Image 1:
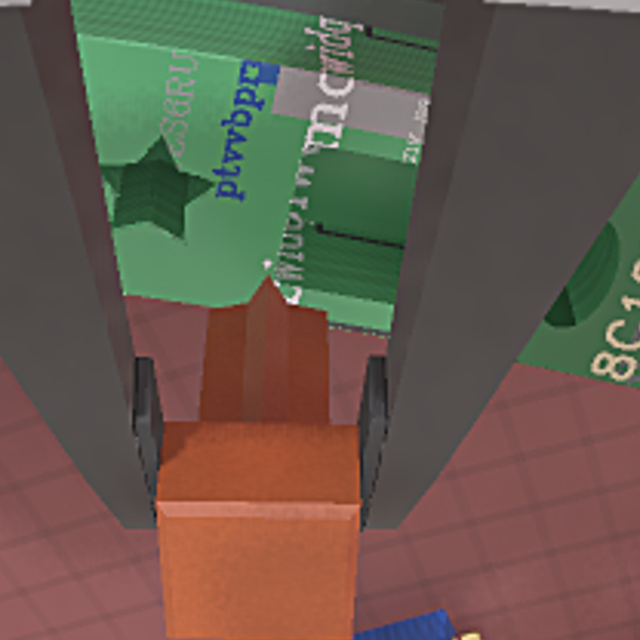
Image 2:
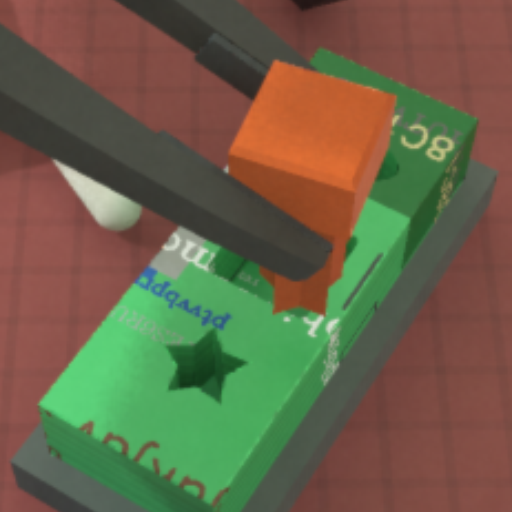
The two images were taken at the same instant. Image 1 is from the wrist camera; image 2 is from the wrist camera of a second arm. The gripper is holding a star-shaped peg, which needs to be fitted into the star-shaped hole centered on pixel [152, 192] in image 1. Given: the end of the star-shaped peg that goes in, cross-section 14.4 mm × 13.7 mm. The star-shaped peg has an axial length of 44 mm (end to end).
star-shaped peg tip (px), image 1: (268, 325)
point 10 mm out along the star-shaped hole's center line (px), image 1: (145, 233)
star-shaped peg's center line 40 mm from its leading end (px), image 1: (259, 555)
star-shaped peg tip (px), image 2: (300, 285)
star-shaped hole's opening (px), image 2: (202, 364)
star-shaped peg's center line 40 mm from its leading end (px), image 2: (312, 136)
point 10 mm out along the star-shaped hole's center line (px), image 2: (201, 334)
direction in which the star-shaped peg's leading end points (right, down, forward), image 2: [0.00, 0.53, 0.85]
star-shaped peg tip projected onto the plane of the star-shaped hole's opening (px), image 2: (297, 320)
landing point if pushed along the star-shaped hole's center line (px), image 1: (270, 276)
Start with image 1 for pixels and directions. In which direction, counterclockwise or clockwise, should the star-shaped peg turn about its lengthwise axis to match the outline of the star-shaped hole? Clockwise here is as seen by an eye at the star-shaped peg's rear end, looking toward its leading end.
clockwise
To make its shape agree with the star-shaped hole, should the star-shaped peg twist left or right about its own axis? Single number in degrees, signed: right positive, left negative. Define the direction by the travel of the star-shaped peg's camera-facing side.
10.8
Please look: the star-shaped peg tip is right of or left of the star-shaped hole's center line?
right
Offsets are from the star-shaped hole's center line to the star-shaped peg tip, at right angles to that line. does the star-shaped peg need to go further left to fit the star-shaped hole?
yes
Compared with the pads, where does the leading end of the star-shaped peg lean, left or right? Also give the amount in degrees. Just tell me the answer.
right, 1.7°
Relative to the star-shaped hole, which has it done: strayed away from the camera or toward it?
away
